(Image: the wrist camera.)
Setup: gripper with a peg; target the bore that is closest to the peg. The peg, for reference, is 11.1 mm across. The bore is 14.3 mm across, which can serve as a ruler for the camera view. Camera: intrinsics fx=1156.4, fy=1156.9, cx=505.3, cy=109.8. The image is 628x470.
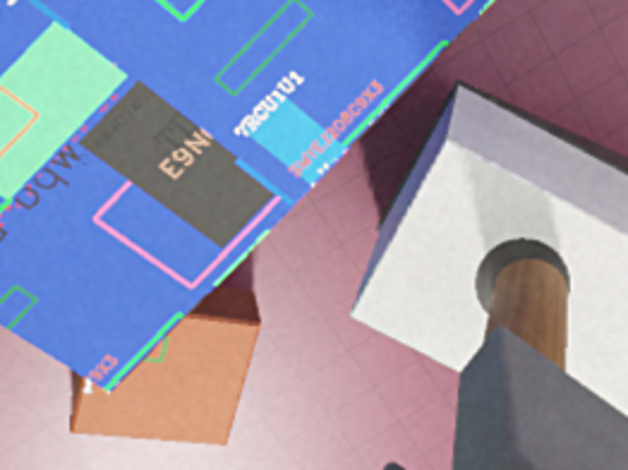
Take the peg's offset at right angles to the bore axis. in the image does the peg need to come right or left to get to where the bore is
left

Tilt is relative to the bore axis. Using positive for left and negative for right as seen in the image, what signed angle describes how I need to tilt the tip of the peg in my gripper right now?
4°

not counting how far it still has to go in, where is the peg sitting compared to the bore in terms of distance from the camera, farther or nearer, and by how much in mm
farther, 0.7 mm
